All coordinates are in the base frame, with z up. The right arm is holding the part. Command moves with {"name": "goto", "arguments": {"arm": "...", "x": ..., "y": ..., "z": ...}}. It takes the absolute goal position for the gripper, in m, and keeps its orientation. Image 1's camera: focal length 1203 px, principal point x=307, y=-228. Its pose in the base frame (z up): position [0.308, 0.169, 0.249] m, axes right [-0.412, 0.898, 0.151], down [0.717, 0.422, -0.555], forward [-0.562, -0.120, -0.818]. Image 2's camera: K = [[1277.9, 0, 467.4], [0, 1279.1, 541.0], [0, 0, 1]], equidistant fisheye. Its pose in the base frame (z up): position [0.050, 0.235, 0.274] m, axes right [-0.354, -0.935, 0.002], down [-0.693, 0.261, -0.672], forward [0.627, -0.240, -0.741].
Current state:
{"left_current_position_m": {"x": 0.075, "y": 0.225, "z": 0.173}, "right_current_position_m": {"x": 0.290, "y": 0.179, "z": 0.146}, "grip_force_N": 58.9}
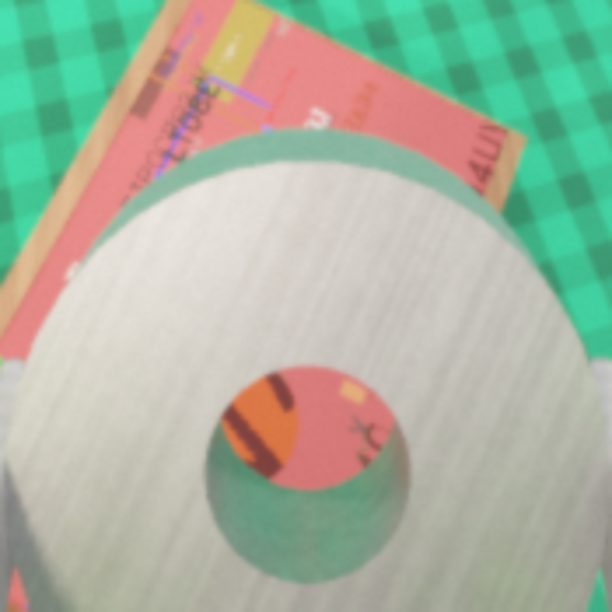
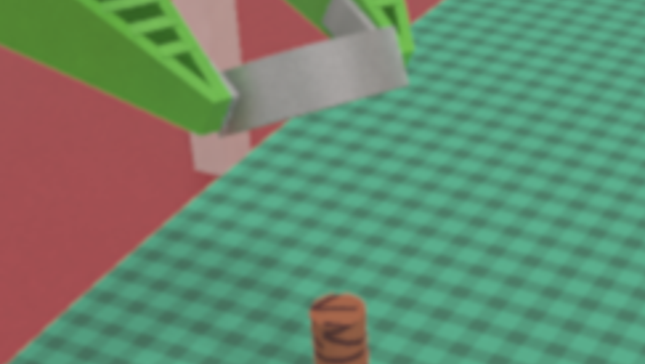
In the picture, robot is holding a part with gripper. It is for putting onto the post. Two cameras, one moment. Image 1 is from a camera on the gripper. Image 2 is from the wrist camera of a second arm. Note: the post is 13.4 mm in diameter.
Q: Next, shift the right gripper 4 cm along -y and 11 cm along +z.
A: {"name": "goto", "arguments": {"arm": "right", "x": 0.290, "y": 0.139, "z": 0.256}}
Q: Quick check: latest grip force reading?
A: 58.9 N
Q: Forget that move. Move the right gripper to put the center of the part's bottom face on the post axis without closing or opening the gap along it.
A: {"name": "goto", "arguments": {"arm": "right", "x": 0.287, "y": 0.178, "z": 0.146}}
